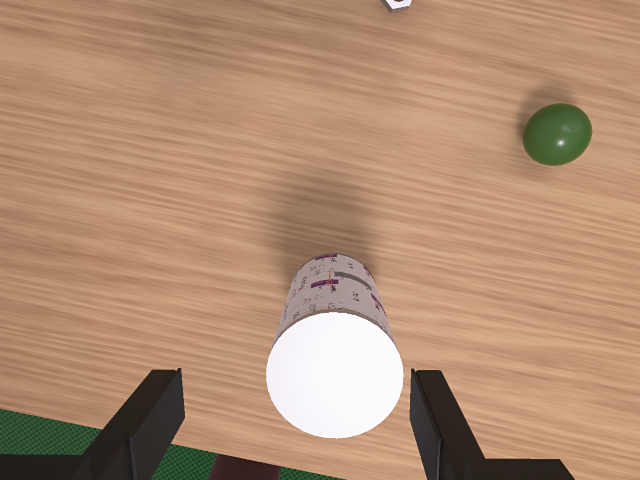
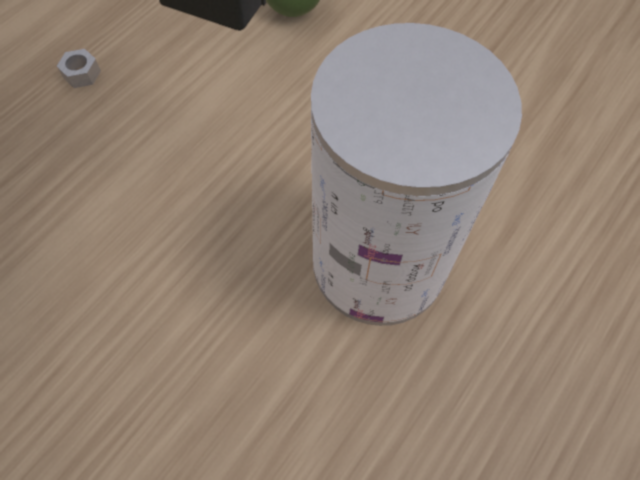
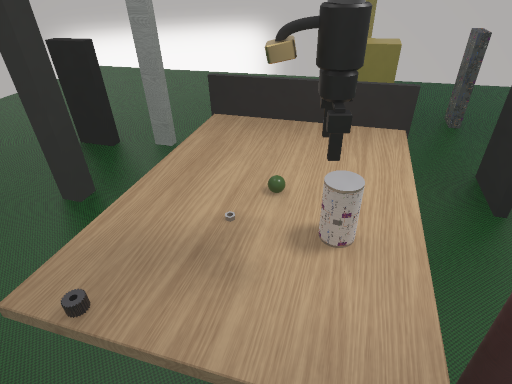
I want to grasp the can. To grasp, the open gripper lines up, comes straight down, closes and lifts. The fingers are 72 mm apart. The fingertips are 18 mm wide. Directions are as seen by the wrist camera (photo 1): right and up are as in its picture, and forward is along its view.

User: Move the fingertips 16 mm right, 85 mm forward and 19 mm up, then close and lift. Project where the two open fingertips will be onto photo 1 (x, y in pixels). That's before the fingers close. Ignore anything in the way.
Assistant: (265, 298) and (405, 297)

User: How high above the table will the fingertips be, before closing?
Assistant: 101 mm

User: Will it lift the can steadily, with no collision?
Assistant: No

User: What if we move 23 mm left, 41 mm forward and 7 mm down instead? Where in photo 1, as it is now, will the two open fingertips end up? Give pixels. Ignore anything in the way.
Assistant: (158, 373) and (332, 374)

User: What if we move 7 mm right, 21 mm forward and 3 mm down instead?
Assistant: (220, 380) and (416, 381)

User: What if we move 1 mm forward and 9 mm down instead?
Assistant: (184, 419) and (409, 421)

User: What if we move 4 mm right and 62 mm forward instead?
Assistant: (235, 345) and (391, 345)

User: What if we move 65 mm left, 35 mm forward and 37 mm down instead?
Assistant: (47, 453) and (226, 454)

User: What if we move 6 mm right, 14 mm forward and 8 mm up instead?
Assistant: (212, 357) and (418, 357)

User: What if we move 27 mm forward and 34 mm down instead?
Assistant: (205, 456) and (395, 457)
